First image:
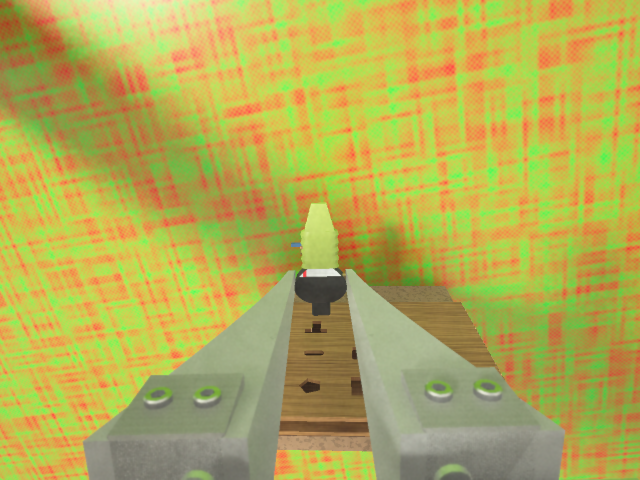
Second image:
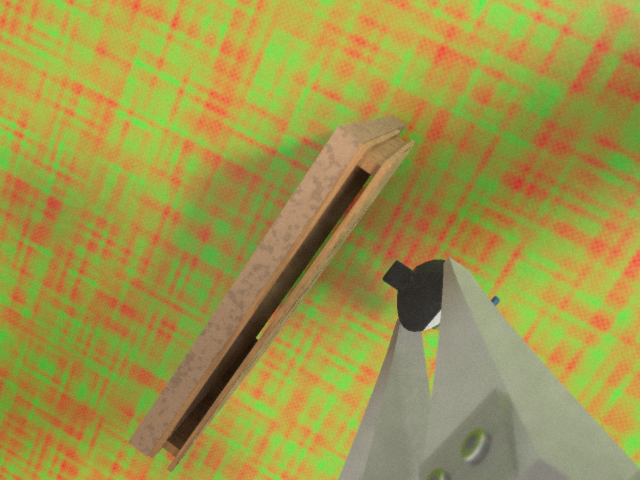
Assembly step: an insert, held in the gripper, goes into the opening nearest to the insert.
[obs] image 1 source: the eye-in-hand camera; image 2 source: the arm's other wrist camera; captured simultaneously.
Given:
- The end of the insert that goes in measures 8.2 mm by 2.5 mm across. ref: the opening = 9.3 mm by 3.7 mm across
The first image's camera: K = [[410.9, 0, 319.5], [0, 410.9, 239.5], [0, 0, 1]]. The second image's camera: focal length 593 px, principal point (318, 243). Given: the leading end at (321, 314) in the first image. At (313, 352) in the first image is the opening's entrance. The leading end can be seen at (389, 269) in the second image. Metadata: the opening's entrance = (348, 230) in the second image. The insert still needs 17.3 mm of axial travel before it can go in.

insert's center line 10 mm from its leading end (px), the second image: (415, 287)
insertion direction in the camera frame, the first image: [0.03, 0.94, 0.34]
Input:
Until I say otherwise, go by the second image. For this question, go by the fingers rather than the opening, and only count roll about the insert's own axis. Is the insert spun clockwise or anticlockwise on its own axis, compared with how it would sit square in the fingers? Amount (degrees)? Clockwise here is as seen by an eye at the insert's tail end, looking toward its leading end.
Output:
0°
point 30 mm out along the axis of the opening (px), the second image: (429, 288)
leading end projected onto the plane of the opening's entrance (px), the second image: (344, 237)
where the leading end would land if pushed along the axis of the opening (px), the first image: (322, 347)
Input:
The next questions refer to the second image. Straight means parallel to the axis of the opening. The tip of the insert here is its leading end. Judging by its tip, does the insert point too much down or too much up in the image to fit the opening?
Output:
down
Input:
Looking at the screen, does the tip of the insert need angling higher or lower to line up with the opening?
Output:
Higher
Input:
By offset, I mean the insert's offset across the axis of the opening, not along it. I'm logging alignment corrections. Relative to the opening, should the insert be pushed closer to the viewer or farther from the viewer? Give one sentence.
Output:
It should be pushed closer to the viewer.
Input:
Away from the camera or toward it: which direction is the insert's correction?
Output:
Toward the camera.
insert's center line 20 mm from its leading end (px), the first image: (320, 271)
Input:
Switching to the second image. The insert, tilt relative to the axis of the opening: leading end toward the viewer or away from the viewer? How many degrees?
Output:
7° toward
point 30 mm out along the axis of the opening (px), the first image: (311, 293)
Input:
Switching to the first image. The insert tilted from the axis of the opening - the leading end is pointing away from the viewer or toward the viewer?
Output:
toward
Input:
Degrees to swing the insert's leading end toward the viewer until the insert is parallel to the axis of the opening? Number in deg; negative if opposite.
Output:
-7
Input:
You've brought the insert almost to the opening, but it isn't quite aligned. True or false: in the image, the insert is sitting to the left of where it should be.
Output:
False
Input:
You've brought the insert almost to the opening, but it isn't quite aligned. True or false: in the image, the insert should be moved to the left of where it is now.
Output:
True
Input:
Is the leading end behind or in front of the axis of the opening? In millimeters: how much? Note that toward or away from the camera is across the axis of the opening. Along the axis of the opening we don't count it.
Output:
3.7 mm behind
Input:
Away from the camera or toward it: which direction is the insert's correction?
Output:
Toward the camera.
